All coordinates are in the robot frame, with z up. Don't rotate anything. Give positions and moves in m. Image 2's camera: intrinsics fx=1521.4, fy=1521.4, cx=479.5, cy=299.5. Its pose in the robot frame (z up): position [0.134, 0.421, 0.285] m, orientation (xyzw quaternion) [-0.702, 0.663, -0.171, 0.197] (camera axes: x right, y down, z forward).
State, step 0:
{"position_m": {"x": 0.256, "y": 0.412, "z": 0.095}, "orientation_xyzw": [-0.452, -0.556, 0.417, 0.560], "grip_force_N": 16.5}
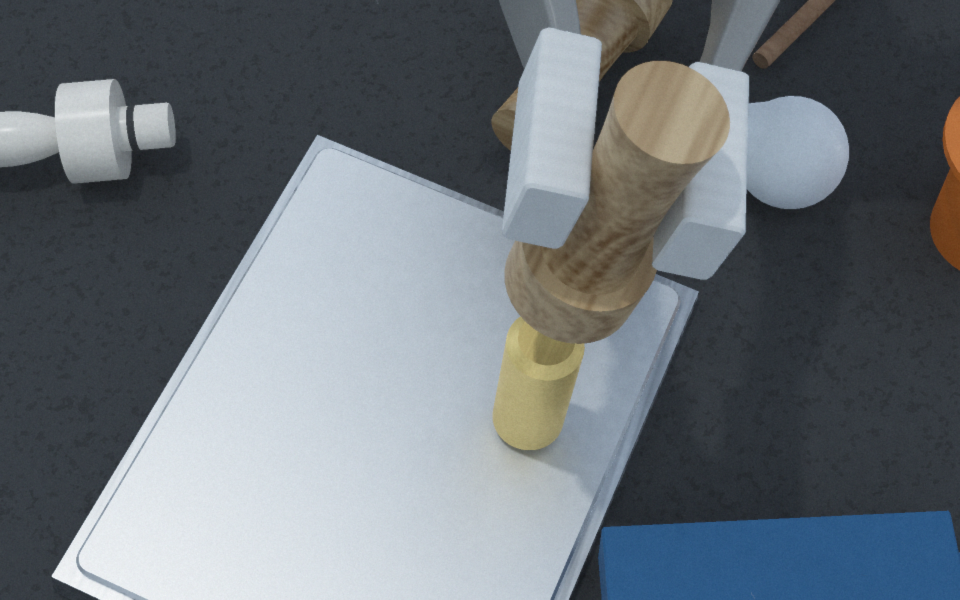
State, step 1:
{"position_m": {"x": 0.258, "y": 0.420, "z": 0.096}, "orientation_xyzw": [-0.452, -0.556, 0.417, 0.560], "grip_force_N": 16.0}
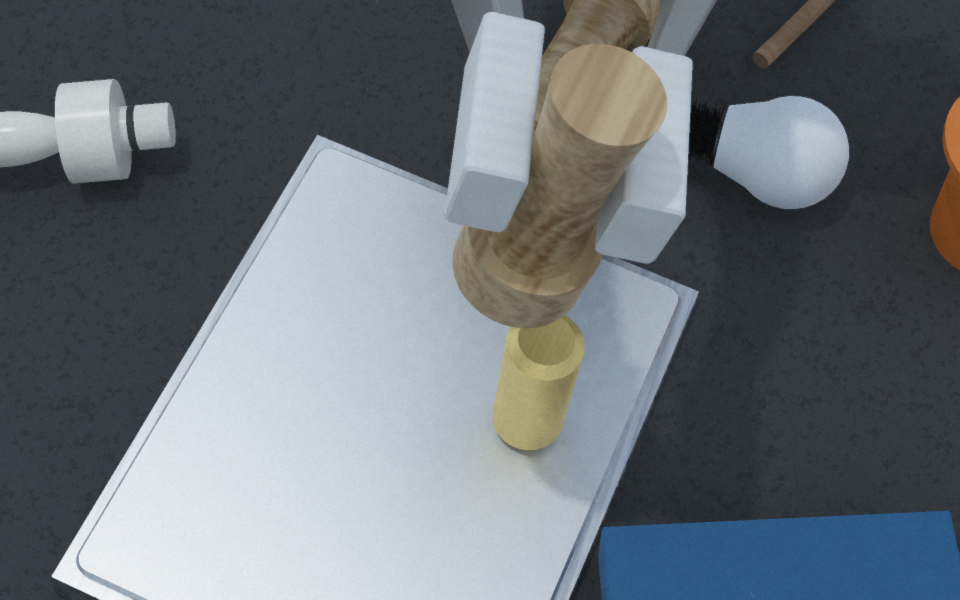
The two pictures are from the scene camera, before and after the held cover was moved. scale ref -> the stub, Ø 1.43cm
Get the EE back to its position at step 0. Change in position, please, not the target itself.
{"x": -0.002, "y": -0.008, "z": -0.001}
